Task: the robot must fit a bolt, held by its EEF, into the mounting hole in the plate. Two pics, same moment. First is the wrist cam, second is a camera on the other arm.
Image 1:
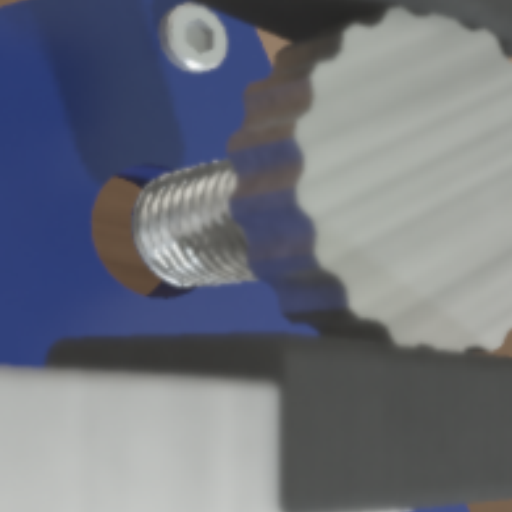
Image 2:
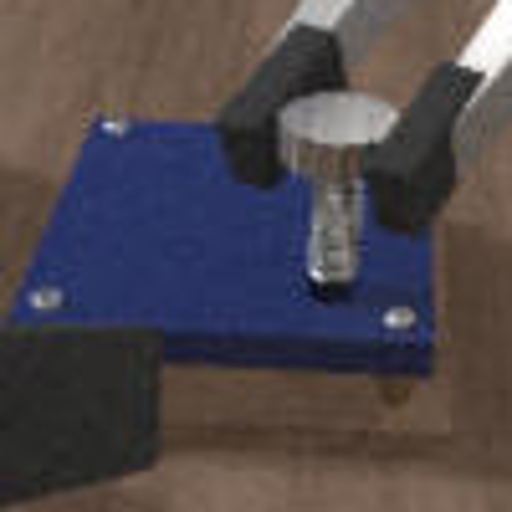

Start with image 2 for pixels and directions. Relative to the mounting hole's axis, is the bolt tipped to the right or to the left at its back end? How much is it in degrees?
0°
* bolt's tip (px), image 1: (184,230)
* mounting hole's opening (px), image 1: (158,231)
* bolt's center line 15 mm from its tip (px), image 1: (313,207)
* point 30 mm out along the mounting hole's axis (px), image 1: (432,183)
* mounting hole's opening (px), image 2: (334,290)
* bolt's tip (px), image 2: (333,271)
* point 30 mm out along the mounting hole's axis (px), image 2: (340,126)
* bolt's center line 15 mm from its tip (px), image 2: (337,191)
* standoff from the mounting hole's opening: 3.6 mm
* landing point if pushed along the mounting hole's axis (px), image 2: (333,290)
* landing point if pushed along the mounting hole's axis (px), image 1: (157,234)
